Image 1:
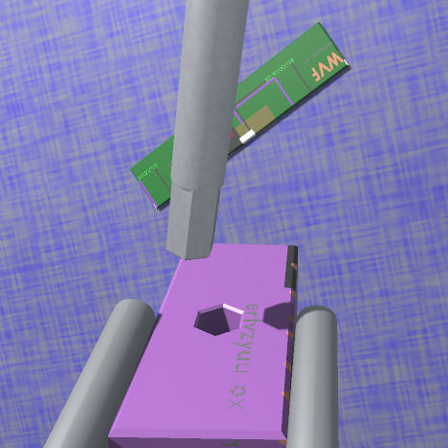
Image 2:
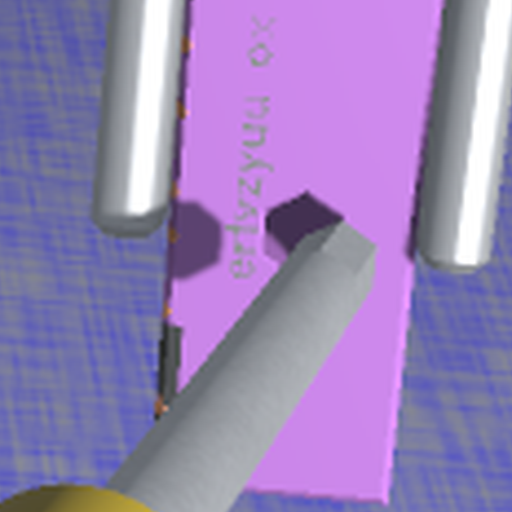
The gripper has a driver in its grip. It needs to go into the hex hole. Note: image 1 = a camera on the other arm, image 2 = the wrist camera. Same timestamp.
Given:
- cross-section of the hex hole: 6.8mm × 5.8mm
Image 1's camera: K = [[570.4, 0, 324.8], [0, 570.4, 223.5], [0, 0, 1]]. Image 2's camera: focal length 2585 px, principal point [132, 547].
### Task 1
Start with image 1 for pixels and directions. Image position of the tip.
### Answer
[189, 249]

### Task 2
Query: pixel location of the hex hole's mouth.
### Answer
[219, 319]

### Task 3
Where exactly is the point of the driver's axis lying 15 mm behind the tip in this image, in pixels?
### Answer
[202, 140]

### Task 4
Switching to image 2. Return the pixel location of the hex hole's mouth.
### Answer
[300, 236]

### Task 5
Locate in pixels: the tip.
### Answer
[339, 260]

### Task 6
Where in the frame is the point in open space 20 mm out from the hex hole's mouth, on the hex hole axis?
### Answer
[295, 309]

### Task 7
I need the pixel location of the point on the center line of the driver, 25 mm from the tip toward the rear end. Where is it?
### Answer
[272, 352]

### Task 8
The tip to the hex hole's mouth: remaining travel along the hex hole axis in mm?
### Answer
12.3 mm

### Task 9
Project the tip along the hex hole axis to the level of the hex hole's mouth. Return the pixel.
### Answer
[340, 217]

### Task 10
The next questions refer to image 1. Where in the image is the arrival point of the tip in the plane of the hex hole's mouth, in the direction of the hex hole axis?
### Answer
[196, 326]

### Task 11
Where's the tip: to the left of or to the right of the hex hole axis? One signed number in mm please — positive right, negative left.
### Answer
-3.2

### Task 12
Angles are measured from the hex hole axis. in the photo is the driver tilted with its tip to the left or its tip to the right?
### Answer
left

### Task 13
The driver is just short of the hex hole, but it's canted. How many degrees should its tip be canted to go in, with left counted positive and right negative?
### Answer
-9°

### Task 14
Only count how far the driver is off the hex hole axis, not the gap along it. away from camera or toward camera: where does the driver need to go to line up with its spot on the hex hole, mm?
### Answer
away from camera, 1.1 mm

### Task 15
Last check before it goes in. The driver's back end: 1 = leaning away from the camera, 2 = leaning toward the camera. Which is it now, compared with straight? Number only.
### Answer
2

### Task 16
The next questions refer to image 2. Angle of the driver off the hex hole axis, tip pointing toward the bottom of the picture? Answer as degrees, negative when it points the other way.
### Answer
1

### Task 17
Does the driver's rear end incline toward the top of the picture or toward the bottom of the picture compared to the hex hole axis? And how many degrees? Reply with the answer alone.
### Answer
Up, 1°
